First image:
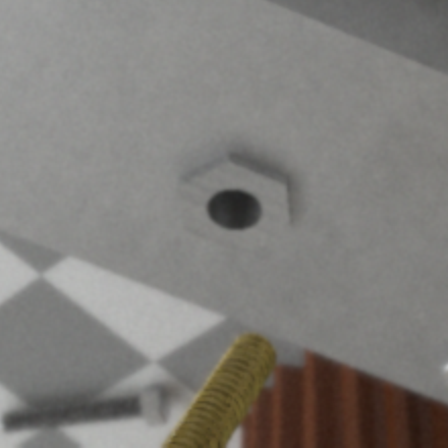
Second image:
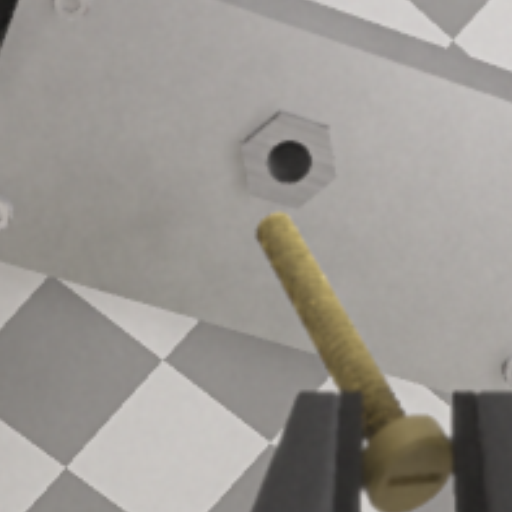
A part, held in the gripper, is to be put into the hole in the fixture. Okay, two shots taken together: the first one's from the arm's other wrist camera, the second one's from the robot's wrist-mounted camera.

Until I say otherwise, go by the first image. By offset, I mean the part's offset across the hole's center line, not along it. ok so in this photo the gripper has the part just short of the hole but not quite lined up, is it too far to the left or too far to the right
too far to the right
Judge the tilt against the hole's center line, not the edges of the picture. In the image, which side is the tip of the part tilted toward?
Right
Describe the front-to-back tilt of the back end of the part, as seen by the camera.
Leaning toward the camera
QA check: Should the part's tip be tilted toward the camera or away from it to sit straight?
The tip should be tilted 18° toward the camera.
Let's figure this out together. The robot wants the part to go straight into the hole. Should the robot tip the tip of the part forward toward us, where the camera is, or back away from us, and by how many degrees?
Forward toward us, 18 degrees.
